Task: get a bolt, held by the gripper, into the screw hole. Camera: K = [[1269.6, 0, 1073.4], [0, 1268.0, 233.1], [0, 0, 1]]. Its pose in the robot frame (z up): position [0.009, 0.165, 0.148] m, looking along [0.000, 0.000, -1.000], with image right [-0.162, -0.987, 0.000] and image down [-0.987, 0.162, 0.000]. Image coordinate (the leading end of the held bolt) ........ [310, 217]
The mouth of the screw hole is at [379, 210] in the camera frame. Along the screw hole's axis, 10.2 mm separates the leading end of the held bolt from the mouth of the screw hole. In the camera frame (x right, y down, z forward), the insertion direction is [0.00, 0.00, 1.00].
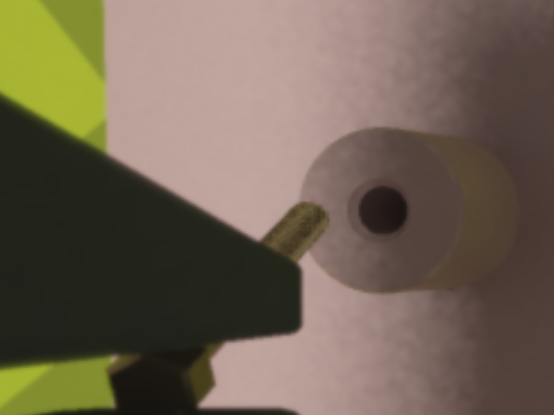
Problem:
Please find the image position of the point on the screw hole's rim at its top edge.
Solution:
[379, 185]
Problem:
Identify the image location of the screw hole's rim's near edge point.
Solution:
[403, 211]
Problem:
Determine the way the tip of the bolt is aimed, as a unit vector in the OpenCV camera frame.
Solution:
[-0.15, -0.42, 0.89]
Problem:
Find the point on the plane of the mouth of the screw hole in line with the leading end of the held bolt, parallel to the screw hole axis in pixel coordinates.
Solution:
[380, 218]
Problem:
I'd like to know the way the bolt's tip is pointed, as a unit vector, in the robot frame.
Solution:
[0.44, 0.08, -0.89]
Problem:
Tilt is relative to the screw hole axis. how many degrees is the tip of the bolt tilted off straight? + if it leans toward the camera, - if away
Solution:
-11°
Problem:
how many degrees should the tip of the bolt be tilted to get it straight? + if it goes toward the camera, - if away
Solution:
+11°
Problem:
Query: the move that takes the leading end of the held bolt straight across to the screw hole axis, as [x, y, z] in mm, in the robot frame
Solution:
[0.7, 0.0, 0.0]
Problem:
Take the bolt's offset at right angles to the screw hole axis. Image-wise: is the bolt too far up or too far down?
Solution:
Too far down
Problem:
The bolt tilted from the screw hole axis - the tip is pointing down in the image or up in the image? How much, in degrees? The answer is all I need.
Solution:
Up, 25°
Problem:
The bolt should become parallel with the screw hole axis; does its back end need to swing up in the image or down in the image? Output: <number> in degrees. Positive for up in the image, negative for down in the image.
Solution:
+25
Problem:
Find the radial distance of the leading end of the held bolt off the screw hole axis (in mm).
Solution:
0.7 mm
